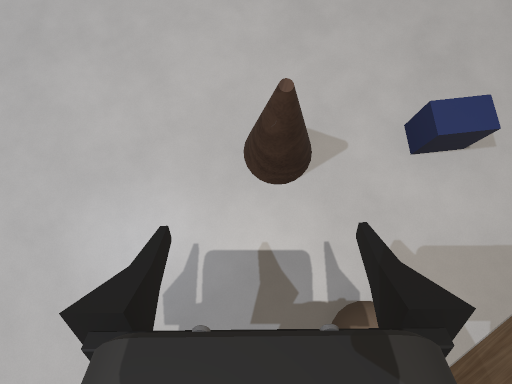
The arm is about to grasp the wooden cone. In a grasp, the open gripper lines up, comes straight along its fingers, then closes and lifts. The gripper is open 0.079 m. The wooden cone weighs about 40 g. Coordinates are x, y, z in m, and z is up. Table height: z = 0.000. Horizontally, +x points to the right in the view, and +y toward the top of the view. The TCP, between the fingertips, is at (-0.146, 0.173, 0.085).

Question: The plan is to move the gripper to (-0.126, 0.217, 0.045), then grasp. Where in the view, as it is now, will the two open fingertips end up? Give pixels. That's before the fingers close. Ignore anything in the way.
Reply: (227, 162) and (364, 159)

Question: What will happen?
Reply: The fingers miss it, and close on air.

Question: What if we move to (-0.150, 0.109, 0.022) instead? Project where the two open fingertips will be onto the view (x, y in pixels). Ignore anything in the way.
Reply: (188, 352) and (325, 350)

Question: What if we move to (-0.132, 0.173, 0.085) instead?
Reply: (201, 231) and (389, 228)

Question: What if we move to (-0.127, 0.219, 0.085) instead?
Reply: (217, 131) and (392, 126)

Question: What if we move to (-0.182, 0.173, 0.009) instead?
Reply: (149, 241) and (267, 239)

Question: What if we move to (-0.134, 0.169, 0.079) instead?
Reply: (199, 242) and (379, 239)

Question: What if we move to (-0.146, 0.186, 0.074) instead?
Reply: (178, 207) and (348, 203)
